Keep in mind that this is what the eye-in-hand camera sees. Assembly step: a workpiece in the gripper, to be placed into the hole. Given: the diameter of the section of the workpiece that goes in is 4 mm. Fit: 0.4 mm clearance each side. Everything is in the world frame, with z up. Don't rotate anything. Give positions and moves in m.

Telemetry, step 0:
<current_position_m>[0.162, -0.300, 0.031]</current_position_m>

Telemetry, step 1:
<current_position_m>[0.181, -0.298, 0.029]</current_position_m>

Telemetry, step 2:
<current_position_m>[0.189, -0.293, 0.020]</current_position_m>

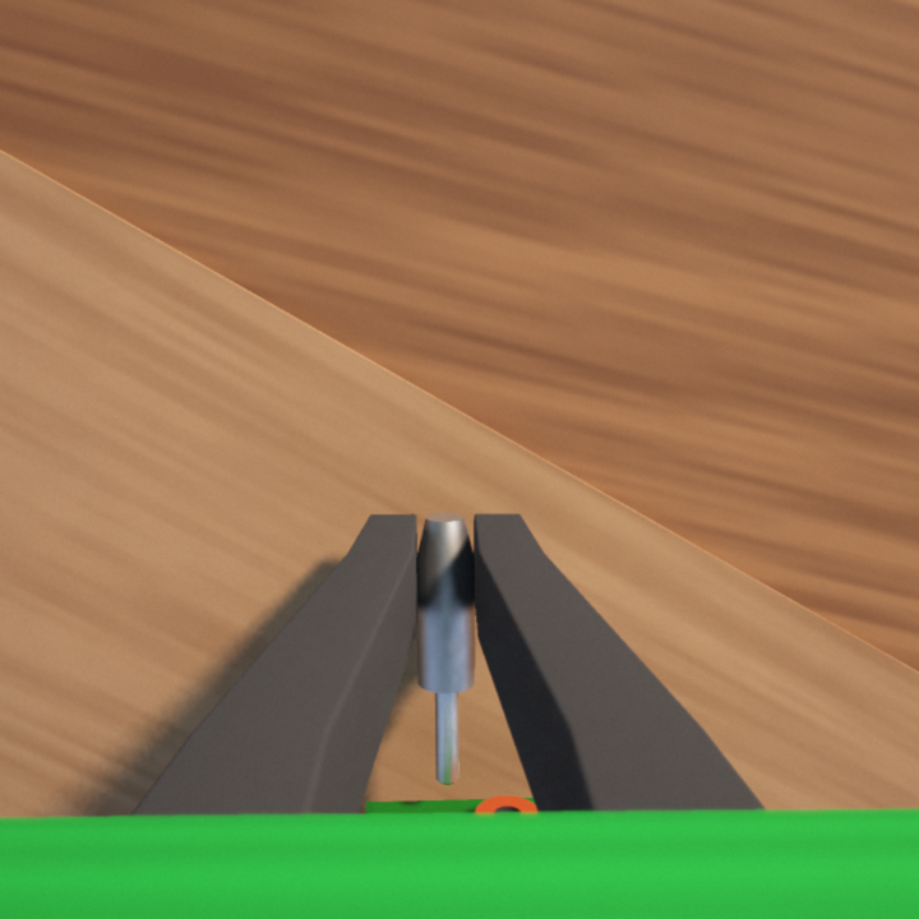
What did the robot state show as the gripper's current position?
[0.189, -0.293, 0.020]
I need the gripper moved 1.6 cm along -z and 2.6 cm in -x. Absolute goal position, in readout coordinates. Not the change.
[0.163, -0.293, 0.004]
